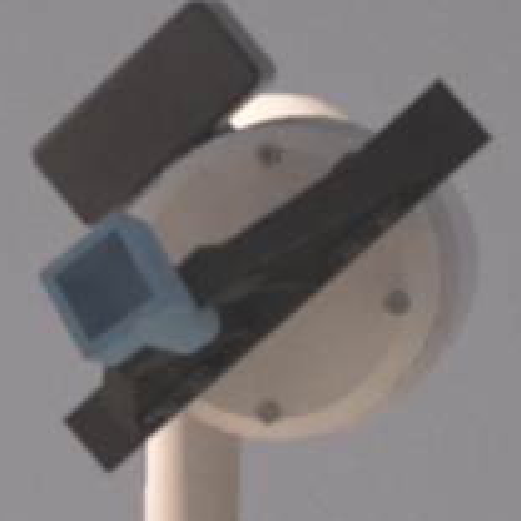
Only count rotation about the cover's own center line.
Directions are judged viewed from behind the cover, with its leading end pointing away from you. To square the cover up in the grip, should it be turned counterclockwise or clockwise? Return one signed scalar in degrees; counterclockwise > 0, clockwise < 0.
-7
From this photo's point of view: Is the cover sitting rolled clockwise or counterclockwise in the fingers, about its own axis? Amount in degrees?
7° clockwise
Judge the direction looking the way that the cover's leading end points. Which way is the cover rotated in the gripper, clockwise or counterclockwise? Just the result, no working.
Counterclockwise
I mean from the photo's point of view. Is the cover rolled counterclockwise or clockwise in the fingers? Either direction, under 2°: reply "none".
Clockwise
